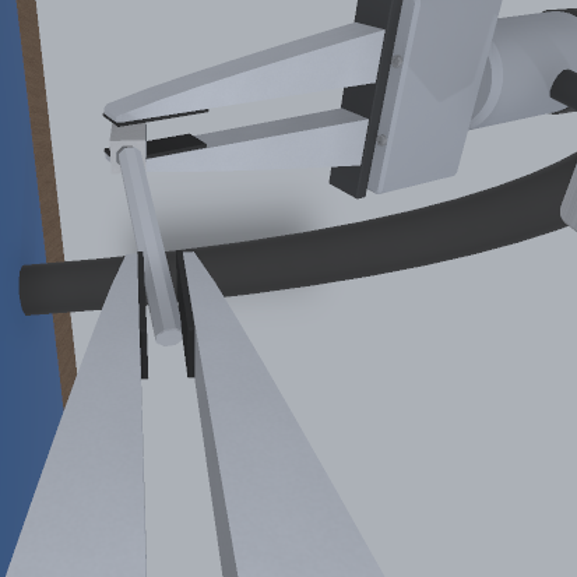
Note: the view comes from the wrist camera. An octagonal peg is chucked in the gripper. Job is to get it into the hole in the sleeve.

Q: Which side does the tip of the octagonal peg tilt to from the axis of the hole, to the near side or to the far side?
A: near side

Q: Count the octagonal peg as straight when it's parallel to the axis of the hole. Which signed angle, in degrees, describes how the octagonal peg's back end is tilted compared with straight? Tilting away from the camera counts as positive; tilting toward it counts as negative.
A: +16°

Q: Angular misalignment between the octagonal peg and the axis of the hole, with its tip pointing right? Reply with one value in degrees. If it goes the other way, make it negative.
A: -11

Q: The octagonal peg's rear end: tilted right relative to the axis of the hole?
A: yes

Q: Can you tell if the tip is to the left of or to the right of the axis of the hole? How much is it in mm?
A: 0.5 mm right

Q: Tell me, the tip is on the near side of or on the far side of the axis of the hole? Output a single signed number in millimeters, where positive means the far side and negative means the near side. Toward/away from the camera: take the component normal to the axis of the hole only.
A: -5.9

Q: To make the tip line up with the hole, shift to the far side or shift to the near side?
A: far side
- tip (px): (129, 155)
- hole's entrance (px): (127, 157)
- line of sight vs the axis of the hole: 23°
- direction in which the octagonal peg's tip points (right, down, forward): [-0.14, -0.73, 0.67]
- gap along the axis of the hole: 12.7 mm
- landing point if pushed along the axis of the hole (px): (130, 141)
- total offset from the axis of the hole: 5.9 mm
